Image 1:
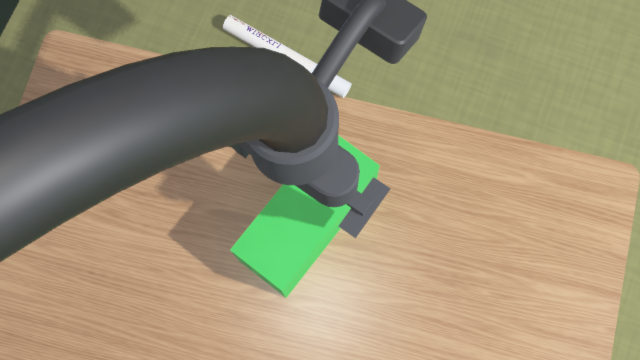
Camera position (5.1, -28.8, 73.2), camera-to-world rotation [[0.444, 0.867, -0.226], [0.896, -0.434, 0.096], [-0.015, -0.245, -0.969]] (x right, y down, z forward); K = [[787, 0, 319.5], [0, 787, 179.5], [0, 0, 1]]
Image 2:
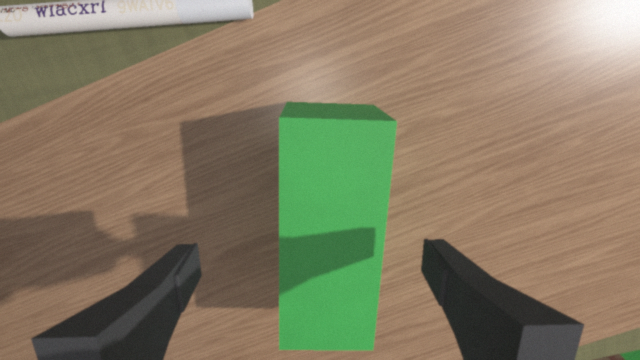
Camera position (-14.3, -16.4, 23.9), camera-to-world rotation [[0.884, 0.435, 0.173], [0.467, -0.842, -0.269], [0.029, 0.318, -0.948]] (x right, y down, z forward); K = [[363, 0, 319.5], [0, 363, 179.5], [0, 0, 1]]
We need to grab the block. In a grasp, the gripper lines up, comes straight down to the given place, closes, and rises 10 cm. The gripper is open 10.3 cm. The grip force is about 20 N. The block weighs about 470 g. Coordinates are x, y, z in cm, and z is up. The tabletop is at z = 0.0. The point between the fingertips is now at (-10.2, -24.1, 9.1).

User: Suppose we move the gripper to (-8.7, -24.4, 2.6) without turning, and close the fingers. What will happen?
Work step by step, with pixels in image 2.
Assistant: Open fingertips: (249, 218) and (409, 215)
Their height above the table: 2.6 cm
Way in: clear.
The fingers overlap it by 4.1 cm from their tips.
Width at the pads: 5.7 cm
Once gripped, the pads press on it head-on.
Weight: about 470 g
Center of mass: (328, 221), 0.1 cm horizontally from the middle of where it's gripped
The pads can hold that.
Answer: It's held firmly, and lifts cleanly.
